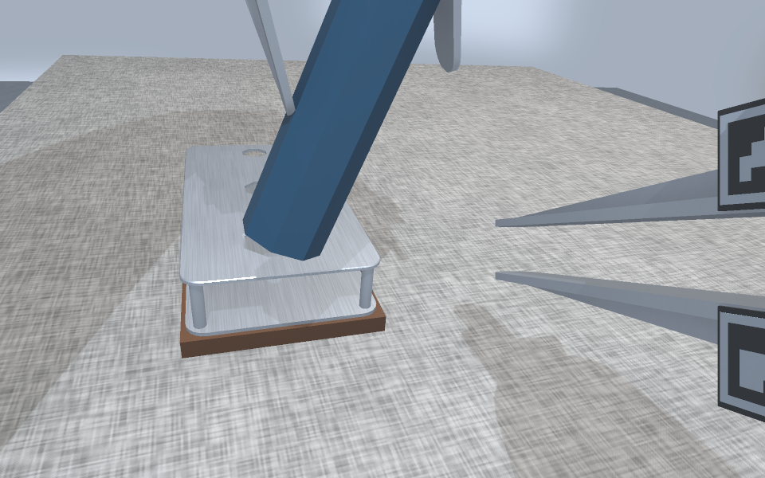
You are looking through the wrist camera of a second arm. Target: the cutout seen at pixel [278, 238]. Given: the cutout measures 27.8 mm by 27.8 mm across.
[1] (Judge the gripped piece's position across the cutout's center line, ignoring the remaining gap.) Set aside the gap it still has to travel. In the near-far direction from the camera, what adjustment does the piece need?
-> Move it farther from the camera.
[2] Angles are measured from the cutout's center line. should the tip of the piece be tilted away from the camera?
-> yes
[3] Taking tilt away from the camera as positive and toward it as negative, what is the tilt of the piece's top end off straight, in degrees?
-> +4°
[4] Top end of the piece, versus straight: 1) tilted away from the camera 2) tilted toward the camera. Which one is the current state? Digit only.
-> 1
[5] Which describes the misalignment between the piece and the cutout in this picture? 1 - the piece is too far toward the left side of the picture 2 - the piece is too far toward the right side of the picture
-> 2
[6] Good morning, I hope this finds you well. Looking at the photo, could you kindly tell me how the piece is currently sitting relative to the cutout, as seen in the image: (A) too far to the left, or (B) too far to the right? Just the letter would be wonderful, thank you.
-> B
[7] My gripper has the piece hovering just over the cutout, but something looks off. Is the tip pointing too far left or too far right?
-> Too far left.
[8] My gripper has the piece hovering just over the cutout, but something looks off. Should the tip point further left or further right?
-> Further right.
